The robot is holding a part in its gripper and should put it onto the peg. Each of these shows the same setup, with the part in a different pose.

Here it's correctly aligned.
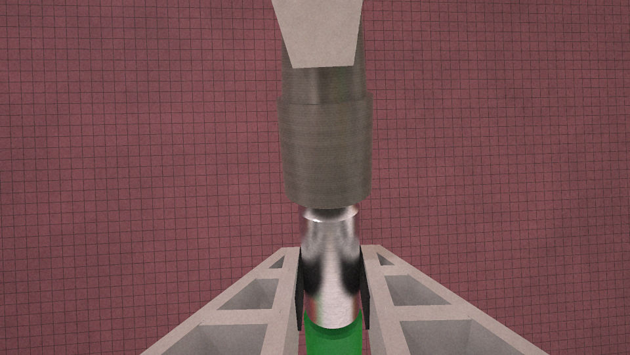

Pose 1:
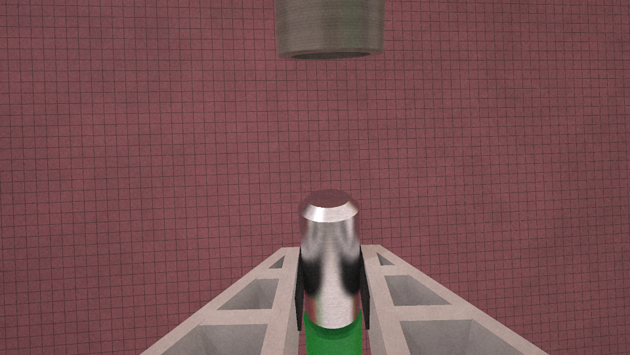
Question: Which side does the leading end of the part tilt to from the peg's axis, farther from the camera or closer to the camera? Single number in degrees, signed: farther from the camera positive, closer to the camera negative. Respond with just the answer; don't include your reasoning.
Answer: -7
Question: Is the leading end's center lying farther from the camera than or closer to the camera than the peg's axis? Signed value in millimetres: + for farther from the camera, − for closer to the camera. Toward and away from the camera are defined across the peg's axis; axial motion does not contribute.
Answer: -2.2
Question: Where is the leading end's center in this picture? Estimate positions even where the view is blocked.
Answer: (330, 55)

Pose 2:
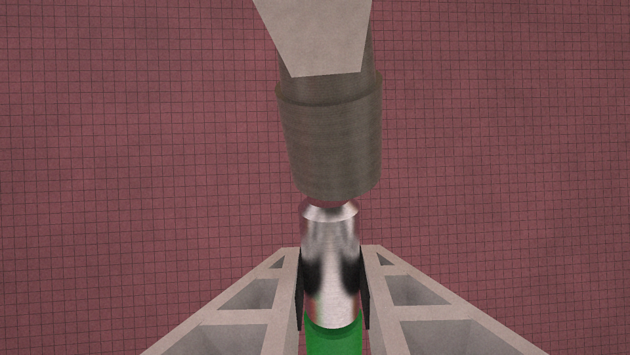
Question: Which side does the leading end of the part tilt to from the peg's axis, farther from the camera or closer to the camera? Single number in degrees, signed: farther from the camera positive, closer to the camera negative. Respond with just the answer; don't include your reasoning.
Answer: 16
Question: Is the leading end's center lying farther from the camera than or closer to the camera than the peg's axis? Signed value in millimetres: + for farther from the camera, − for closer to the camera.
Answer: -0.1
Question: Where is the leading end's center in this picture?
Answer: (336, 172)

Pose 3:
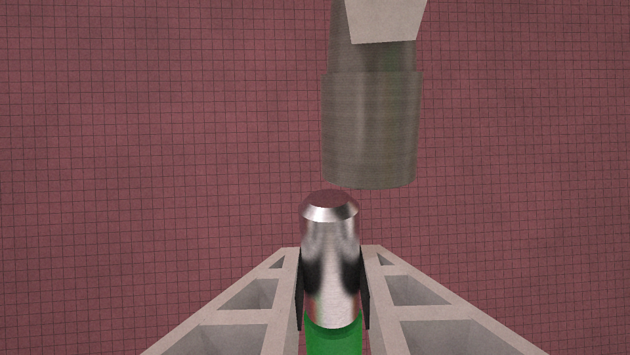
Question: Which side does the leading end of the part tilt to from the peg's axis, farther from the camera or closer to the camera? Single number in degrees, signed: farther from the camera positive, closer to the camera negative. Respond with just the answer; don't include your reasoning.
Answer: -6
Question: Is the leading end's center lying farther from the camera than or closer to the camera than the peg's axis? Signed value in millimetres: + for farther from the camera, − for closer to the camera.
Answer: -2.0
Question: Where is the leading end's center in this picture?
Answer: (367, 175)

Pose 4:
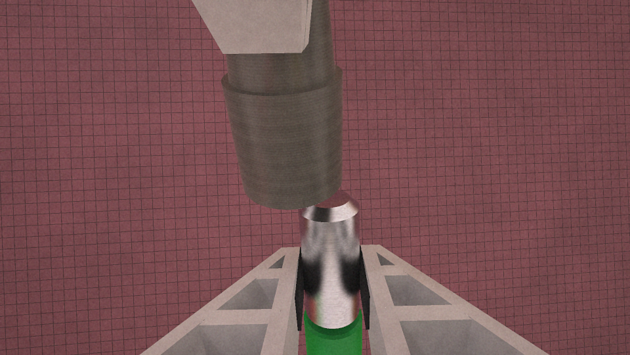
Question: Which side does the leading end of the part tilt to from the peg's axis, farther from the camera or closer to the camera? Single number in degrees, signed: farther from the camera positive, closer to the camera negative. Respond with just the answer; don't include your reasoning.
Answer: 12
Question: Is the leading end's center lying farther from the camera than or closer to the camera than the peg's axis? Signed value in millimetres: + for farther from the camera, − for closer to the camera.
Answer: -6.5
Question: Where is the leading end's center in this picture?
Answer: (293, 179)

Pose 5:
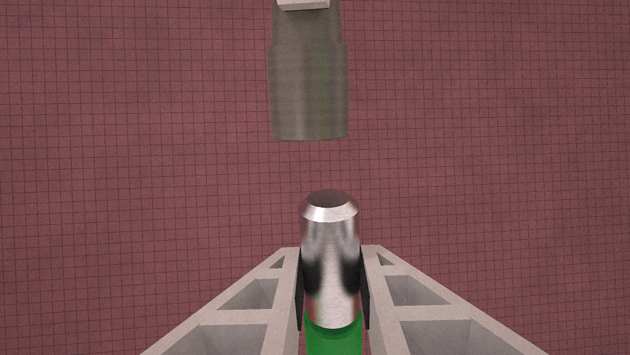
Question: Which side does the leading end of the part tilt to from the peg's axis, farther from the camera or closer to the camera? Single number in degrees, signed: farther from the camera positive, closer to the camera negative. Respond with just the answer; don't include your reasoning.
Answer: -8
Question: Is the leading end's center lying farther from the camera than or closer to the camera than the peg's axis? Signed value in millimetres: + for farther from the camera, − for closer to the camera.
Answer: 11.6
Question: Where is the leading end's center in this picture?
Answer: (310, 136)

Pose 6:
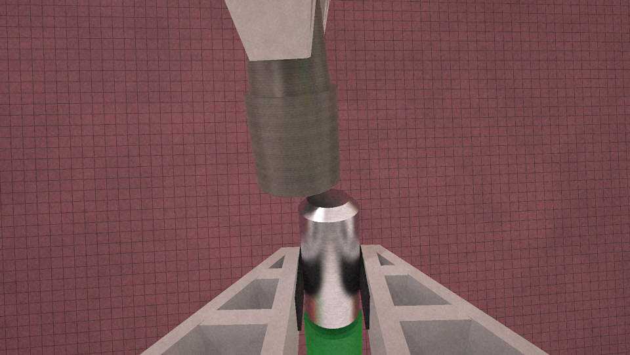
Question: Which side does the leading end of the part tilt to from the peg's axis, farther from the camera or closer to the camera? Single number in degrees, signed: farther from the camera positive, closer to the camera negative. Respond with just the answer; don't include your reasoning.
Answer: 1
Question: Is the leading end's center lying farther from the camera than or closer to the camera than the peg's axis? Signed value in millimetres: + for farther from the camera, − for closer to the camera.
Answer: 3.3
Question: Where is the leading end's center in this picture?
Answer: (299, 179)

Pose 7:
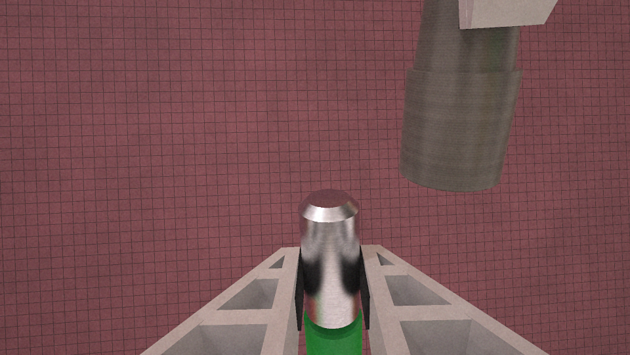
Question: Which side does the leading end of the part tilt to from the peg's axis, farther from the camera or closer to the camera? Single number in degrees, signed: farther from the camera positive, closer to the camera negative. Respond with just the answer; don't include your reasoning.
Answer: 0
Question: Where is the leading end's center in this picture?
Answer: (446, 172)
